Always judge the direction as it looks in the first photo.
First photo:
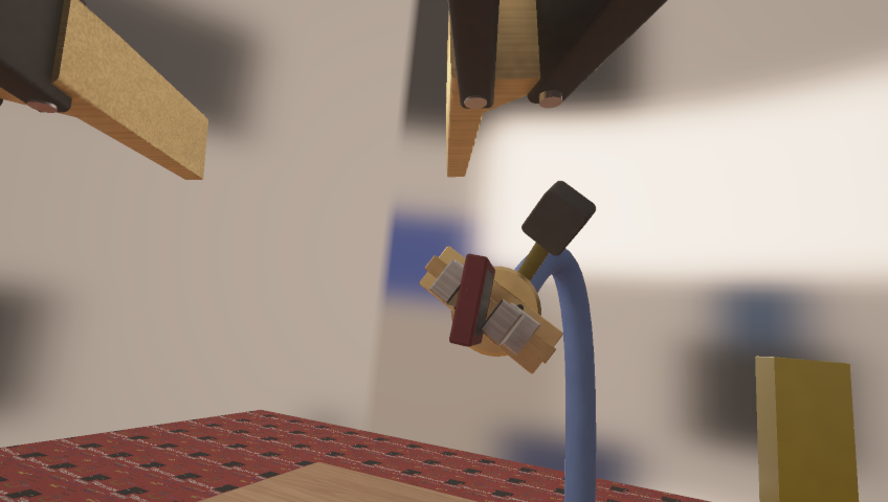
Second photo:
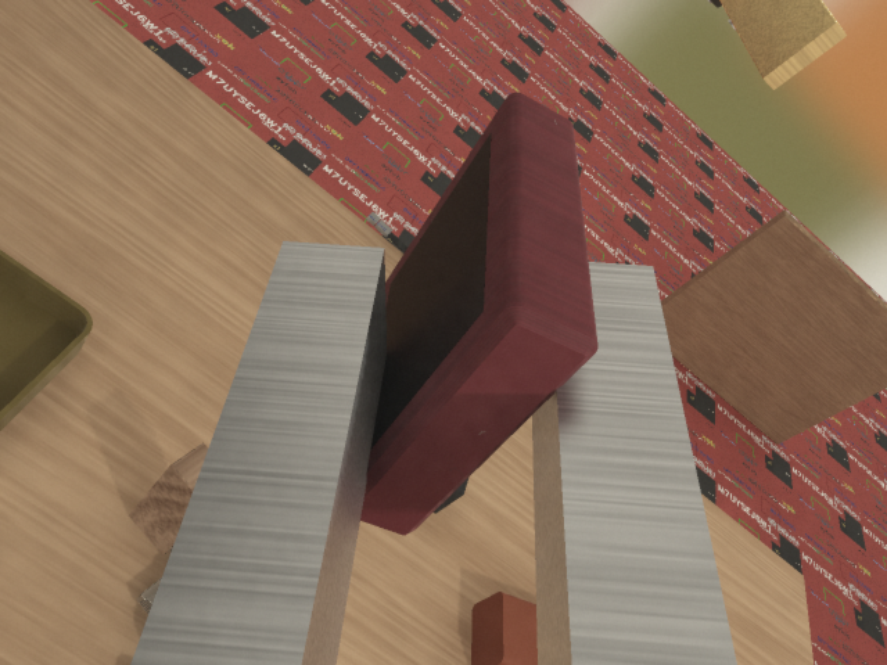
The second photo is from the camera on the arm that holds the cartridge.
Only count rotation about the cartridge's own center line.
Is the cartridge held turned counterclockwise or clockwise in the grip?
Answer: Counterclockwise
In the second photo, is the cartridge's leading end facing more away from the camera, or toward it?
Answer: Away
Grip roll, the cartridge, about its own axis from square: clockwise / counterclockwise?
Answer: Counterclockwise
